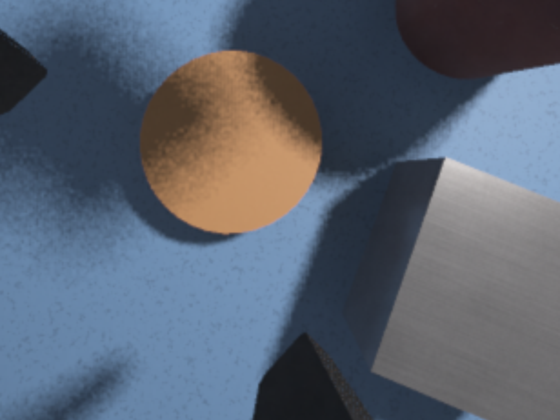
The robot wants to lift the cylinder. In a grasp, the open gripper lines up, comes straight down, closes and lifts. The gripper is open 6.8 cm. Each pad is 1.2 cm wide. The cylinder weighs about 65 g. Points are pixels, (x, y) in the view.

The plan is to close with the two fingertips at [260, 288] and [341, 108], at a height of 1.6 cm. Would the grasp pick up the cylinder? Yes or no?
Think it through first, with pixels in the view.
Way in: clear.
The fingers overlap it by 0.8 cm from their tips.
They only catch its edge, so the first finger pushes it aside.
Answer: No
